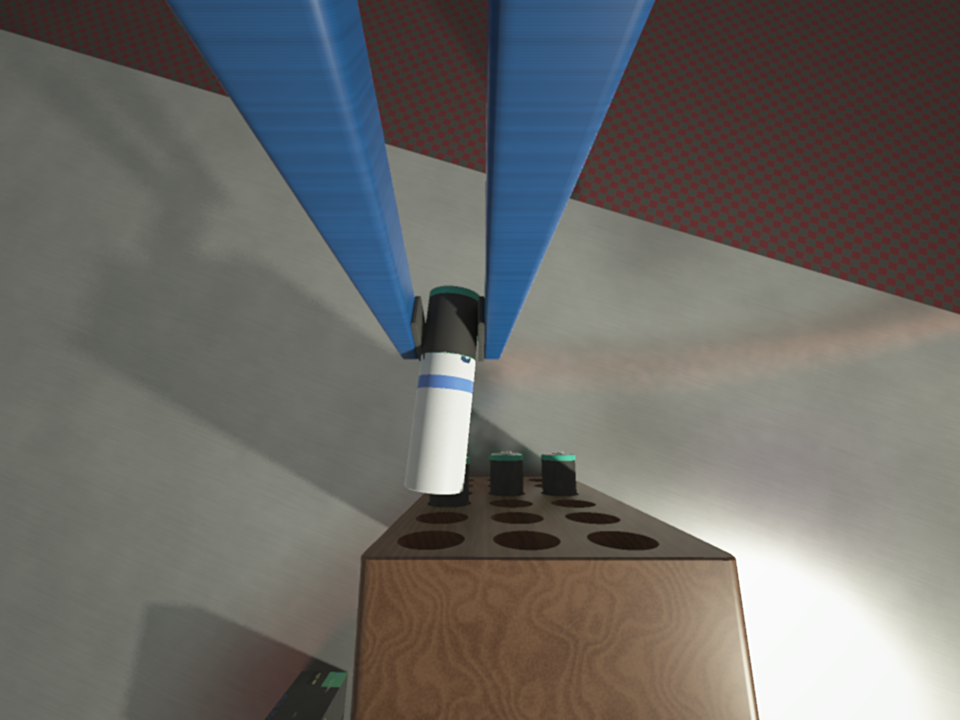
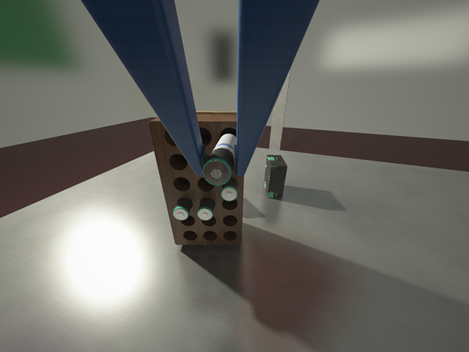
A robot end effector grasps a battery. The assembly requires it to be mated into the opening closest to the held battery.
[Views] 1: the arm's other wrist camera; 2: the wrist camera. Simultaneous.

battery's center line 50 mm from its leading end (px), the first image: [451, 336]
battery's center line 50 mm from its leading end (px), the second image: [220, 163]
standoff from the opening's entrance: 14.1 mm
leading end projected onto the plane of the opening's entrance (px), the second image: [229, 139]
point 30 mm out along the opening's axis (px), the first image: [434, 437]
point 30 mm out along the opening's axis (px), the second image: [228, 146]
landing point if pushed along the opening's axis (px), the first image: [432, 537]
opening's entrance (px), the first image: [431, 539]
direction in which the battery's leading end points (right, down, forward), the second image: [0.09, -0.46, 0.88]
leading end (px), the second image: [229, 143]
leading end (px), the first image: [433, 488]
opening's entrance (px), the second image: [229, 137]
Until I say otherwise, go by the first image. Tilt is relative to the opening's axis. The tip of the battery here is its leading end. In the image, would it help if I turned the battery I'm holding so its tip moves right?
Yes
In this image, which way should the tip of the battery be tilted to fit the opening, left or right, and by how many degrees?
Right, 5 degrees
